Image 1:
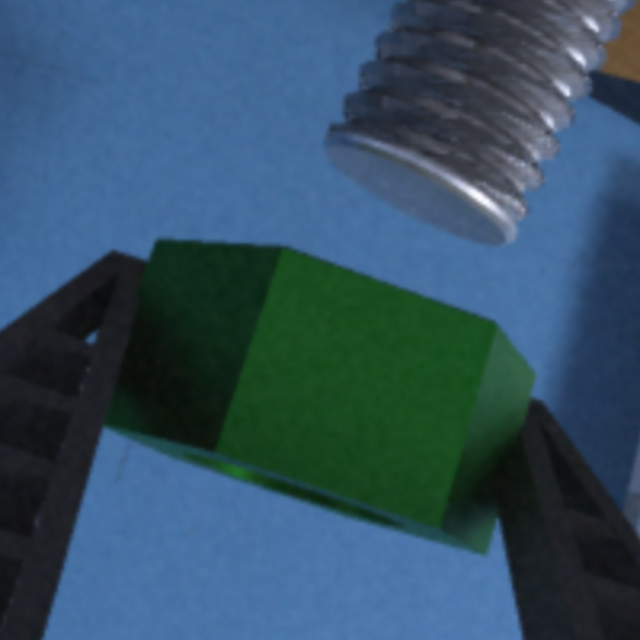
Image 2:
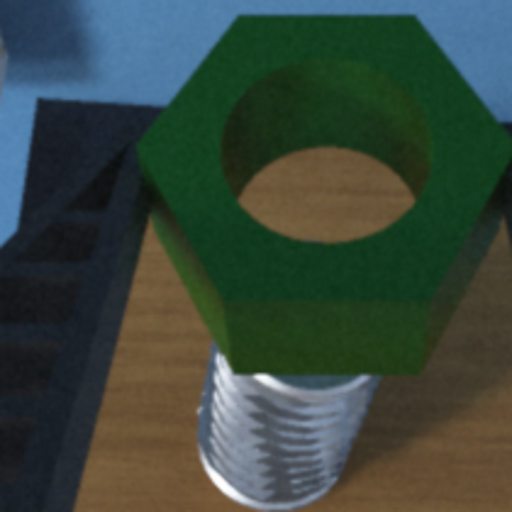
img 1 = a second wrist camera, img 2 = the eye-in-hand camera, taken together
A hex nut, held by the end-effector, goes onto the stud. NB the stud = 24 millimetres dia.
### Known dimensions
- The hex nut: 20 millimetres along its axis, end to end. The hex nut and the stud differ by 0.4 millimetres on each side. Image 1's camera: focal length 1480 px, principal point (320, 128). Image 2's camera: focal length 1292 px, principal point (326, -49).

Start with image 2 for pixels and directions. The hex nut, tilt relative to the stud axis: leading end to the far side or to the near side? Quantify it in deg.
7° to the far side

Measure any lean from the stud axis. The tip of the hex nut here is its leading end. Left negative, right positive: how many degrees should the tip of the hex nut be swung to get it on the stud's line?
-8°

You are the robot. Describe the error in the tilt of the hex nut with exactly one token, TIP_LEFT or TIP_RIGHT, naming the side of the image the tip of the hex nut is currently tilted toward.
TIP_RIGHT

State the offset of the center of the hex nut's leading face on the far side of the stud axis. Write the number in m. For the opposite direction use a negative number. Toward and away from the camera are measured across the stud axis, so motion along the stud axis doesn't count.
0.0043

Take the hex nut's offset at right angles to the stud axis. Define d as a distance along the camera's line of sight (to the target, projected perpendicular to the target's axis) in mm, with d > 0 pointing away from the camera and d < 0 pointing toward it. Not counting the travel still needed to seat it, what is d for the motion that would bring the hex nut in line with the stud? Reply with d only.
-4.3
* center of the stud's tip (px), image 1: (414, 196)
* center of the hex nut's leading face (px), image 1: (349, 305)
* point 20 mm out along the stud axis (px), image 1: (328, 362)
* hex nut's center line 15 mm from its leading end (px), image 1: (307, 439)
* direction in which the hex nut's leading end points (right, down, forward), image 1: [0.30, -0.91, 0.28]
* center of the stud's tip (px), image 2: (309, 312)
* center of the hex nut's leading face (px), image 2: (326, 230)
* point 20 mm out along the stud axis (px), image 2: (334, 230)
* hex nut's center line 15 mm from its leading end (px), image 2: (326, 170)
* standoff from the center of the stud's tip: 0.0132 m
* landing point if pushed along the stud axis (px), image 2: (311, 283)
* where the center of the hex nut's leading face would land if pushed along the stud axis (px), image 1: (404, 200)

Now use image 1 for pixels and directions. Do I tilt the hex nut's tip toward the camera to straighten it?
Yes.

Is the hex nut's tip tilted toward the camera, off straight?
No.
